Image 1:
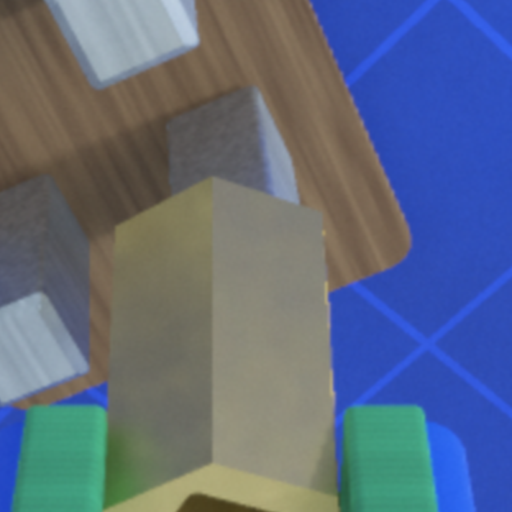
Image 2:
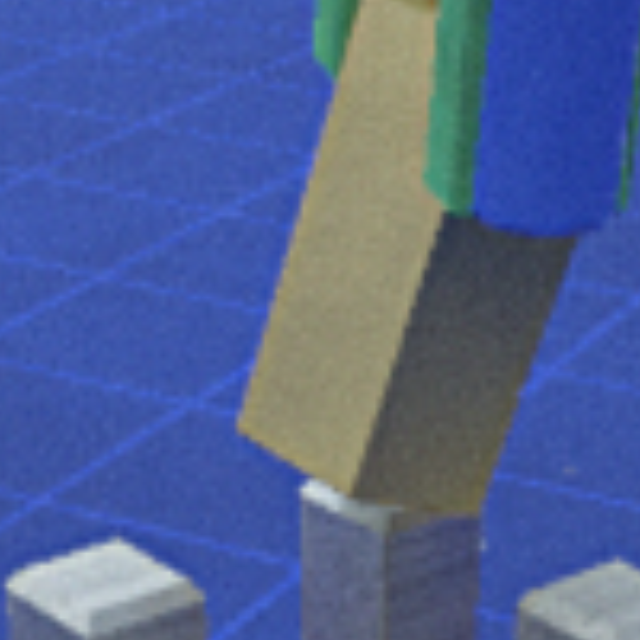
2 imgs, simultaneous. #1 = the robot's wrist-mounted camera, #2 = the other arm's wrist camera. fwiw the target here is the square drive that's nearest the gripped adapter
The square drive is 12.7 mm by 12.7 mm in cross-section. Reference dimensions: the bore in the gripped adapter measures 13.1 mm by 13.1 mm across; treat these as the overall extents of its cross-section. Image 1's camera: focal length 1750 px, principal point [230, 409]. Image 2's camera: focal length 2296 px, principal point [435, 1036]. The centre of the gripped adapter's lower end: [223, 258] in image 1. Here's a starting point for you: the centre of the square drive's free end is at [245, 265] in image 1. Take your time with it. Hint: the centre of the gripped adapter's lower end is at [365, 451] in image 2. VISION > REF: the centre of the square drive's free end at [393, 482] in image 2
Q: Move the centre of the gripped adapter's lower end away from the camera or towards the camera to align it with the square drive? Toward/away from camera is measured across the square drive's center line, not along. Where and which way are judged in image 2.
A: away
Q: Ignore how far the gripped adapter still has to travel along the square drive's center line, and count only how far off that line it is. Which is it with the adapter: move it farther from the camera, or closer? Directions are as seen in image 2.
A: Move it farther from the camera, 4 mm.
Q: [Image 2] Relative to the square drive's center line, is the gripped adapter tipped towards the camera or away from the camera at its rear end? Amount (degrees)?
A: away, 2.1 degrees
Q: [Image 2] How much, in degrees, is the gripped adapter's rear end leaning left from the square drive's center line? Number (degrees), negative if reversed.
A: -15.9
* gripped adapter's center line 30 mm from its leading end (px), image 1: [225, 474]
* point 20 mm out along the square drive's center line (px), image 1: [258, 363]
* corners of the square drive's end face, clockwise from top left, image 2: [313, 477], [398, 451], [473, 488], [388, 516]
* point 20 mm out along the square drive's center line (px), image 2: [401, 267]
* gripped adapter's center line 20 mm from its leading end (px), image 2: [435, 237]
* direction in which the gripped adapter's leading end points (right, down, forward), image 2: [-0.32, 0.78, 0.54]
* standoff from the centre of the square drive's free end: 4 mm
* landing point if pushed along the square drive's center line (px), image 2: [363, 498]
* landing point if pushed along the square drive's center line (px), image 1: [221, 238]
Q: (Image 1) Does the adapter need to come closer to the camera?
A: No.
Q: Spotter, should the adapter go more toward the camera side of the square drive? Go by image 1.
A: No
